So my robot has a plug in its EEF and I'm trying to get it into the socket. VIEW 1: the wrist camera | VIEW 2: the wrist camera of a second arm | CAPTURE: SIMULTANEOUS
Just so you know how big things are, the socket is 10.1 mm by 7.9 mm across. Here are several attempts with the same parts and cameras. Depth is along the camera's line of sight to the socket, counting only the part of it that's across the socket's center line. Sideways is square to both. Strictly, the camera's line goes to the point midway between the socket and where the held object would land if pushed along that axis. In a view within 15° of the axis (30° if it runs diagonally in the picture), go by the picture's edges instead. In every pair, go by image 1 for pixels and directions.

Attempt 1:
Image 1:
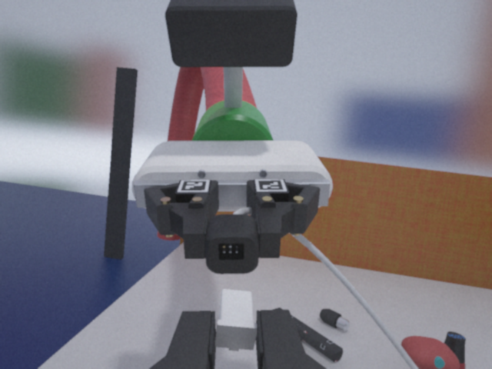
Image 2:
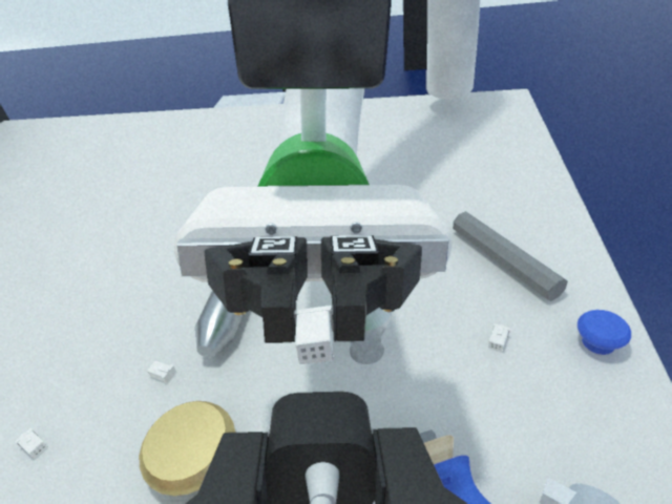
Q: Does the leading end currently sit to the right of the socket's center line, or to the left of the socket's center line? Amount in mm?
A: 2 mm right

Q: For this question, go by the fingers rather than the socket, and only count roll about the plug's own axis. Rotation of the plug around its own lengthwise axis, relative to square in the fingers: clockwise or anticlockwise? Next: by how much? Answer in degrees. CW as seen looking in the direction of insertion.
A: 7.6 degrees clockwise
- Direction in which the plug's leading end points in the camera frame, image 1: [-0.02, -0.35, 0.94]

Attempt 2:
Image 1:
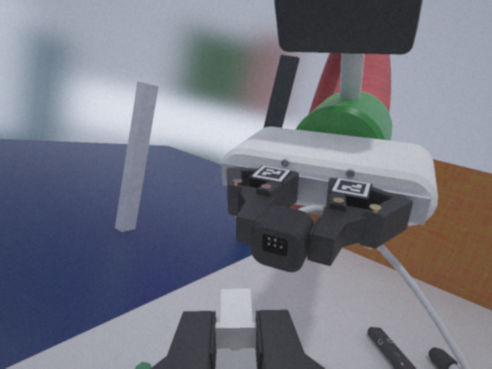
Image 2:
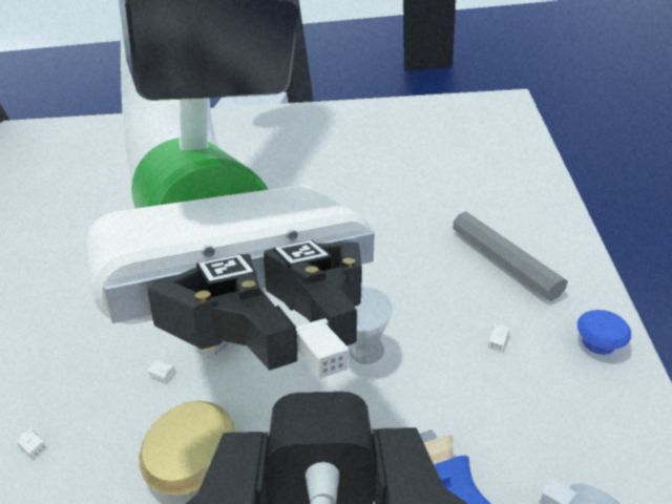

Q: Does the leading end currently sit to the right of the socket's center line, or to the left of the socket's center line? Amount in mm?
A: 1 mm left

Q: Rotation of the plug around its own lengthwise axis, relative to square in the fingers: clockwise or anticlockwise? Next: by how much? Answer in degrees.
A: 0.0 degrees
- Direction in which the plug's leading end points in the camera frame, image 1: [-0.02, -0.40, 0.92]

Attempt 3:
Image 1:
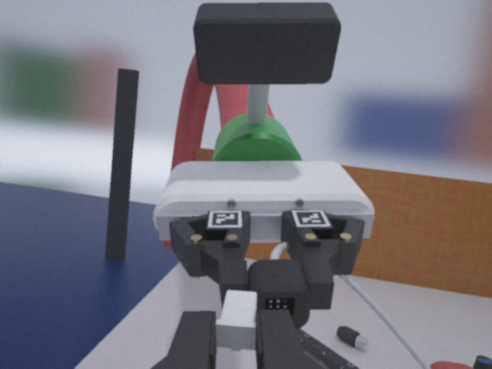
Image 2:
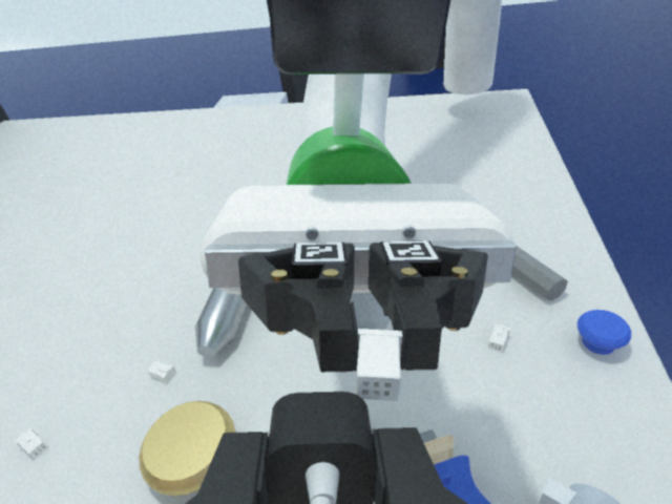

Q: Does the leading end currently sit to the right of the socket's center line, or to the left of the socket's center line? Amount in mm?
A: 12 mm left

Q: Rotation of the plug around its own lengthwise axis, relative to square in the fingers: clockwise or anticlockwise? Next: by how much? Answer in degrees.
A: 0.3 degrees clockwise
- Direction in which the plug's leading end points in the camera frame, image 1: [0.11, -0.32, 0.94]
